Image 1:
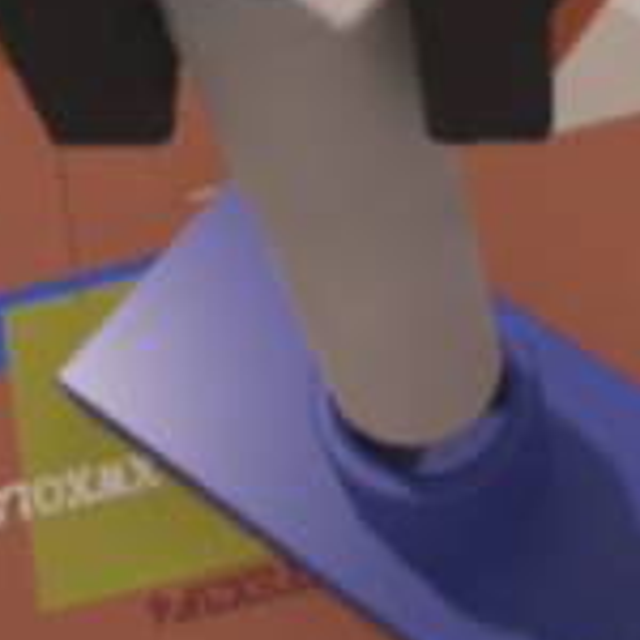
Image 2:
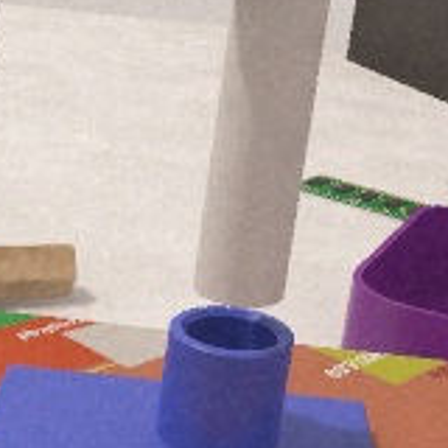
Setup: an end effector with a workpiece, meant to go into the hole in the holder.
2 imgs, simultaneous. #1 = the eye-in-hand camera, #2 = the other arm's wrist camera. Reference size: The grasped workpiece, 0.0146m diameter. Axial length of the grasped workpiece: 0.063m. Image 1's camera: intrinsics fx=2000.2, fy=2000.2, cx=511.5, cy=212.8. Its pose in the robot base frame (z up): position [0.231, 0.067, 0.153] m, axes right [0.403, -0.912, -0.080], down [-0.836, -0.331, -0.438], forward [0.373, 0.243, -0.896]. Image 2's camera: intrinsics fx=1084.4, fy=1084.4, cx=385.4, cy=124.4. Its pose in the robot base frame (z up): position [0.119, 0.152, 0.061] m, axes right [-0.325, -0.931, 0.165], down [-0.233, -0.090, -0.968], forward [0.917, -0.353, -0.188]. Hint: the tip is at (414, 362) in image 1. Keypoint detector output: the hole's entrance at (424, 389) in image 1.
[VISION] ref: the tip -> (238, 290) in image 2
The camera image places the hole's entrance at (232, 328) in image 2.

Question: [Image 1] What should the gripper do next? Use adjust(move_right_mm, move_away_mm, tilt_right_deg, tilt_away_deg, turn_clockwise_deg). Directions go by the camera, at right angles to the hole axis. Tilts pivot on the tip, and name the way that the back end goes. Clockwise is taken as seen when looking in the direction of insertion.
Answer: adjust(0.1, 0.1, 0, 0, 0)
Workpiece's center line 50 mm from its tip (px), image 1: (312, 57)
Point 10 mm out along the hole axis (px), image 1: (409, 345)
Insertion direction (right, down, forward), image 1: [0.08, 0.44, 0.90]
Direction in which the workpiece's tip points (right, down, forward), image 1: [0.08, 0.44, 0.90]
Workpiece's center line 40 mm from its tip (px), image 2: (275, 43)
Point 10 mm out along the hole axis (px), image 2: (241, 269)
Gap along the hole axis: 7 mm
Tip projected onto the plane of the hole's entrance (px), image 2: (232, 328)
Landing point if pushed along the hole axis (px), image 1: (423, 390)
